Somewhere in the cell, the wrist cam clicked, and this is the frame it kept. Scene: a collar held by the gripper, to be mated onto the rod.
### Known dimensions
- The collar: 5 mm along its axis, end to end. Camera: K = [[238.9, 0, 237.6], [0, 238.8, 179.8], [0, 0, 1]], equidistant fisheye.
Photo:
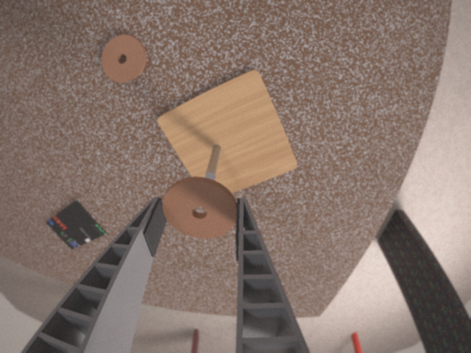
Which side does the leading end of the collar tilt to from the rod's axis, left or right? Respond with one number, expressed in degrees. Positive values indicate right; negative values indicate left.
0
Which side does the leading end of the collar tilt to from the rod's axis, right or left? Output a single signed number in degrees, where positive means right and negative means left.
0
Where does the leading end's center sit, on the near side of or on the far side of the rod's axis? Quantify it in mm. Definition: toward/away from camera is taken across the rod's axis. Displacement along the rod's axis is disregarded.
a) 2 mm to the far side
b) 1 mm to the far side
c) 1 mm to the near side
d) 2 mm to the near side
d
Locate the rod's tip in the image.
[210, 176]
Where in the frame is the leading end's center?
[200, 207]
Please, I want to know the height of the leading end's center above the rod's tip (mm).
38
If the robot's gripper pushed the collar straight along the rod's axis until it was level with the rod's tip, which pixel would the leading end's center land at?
[208, 173]
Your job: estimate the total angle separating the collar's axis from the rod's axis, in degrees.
2
